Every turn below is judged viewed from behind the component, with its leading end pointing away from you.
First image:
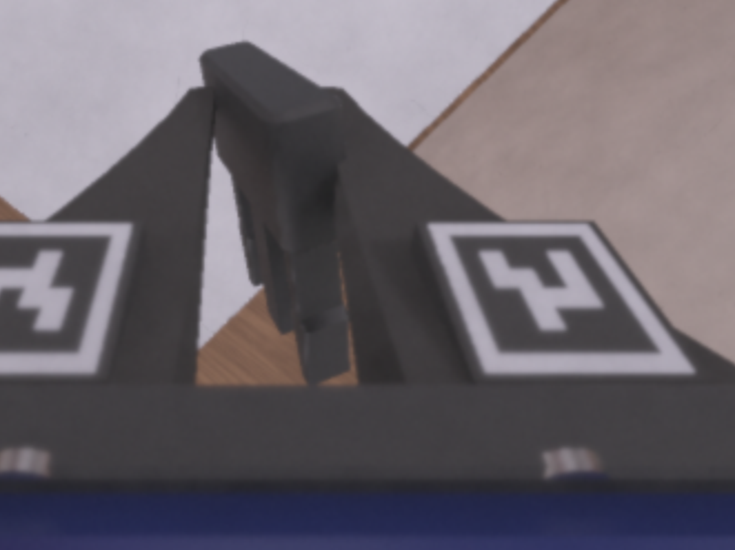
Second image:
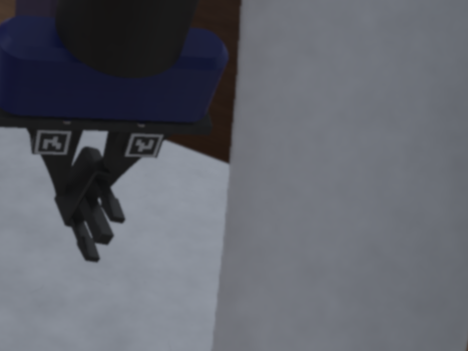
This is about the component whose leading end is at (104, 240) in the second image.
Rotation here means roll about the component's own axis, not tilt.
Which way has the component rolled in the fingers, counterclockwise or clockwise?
counterclockwise
